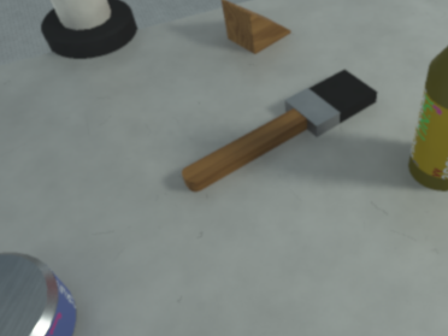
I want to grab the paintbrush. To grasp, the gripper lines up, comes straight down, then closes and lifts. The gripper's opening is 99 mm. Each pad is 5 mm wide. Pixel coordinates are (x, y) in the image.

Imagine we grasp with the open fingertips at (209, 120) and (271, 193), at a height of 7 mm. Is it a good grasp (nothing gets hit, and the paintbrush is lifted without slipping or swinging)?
Yes
